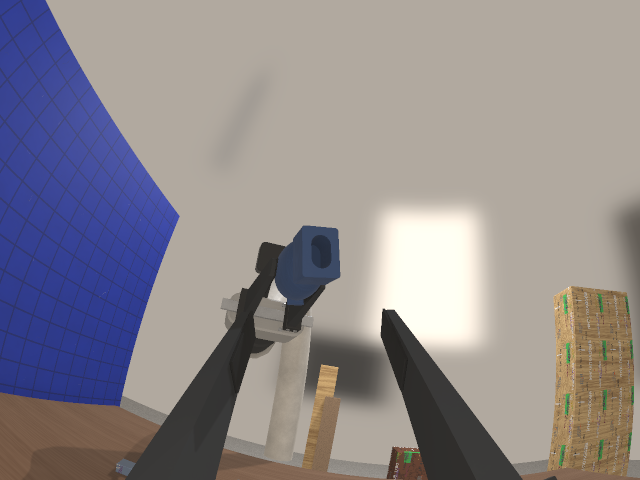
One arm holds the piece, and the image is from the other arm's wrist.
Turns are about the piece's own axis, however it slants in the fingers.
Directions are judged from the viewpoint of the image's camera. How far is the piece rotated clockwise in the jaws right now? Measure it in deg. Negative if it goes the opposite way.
-10
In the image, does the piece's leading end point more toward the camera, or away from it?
Toward
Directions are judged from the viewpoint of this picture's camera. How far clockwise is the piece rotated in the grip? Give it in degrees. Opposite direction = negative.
-10
